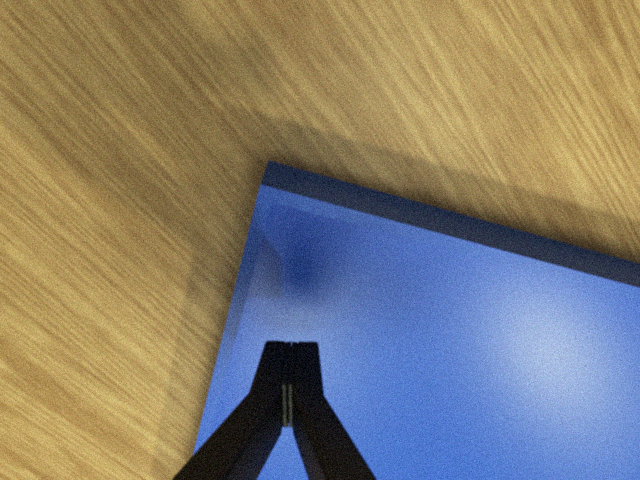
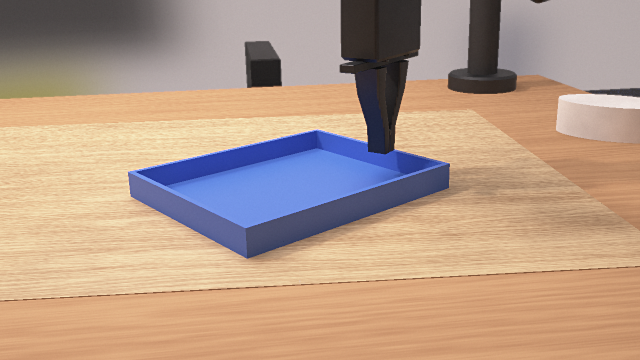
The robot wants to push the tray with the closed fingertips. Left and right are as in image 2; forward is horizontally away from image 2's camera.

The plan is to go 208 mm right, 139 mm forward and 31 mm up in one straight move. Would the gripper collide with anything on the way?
No.
